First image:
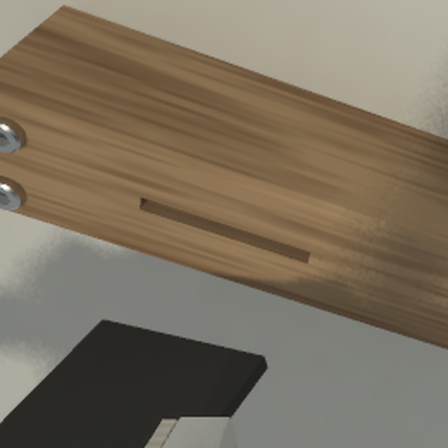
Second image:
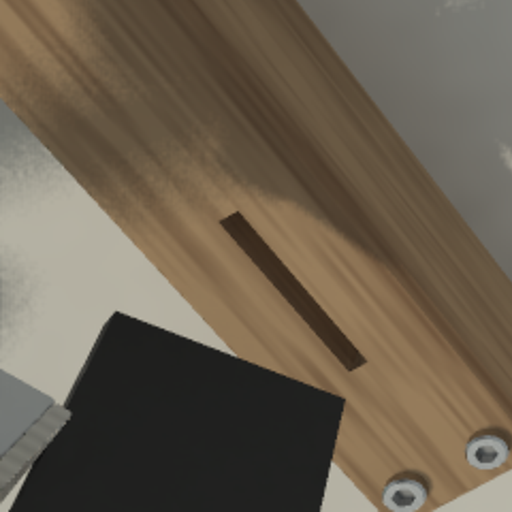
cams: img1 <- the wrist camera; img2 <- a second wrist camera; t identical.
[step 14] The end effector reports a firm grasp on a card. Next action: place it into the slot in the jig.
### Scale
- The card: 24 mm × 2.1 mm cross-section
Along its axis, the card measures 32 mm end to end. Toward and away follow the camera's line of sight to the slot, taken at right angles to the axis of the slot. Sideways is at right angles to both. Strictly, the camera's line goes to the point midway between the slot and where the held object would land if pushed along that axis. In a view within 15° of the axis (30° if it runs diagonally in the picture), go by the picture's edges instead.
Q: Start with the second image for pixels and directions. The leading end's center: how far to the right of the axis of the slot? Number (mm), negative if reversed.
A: -2.1
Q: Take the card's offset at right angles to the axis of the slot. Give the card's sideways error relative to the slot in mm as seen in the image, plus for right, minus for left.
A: -2.1 mm
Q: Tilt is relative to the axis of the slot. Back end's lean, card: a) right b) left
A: a
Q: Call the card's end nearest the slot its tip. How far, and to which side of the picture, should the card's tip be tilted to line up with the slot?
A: 9° to the right
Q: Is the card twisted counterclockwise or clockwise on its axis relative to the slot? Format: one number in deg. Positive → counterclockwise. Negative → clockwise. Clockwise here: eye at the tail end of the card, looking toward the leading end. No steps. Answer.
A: 22
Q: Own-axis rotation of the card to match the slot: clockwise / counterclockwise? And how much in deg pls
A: 22° clockwise
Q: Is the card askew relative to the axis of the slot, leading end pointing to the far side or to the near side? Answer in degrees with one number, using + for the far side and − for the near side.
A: -4
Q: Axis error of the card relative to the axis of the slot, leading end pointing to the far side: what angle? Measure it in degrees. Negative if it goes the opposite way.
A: -4
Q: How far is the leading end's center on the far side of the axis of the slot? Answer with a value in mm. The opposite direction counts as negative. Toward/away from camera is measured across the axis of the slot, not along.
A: -2.5
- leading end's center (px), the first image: [184, 342]
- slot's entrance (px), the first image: [225, 231]
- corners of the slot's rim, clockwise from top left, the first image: [140, 197], [310, 252], [307, 263], [139, 209]
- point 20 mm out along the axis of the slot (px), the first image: [150, 347]
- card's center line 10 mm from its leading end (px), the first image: [128, 406]
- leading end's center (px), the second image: [231, 362]
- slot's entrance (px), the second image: [295, 294]
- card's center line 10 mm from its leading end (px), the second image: [204, 438]
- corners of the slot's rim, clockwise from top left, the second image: [218, 221], [238, 210], [368, 362], [349, 372]
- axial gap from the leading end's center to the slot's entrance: 17.3 mm
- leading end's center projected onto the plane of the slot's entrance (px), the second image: [288, 270]
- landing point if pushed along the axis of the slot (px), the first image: [245, 243]
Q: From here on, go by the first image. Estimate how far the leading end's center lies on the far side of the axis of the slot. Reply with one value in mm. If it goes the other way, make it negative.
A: 0.4
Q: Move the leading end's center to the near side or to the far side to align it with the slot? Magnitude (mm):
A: 0.4 mm to the near side
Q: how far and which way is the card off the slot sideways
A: 3.2 mm right
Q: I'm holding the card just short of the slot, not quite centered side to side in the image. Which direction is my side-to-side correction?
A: Leftward.
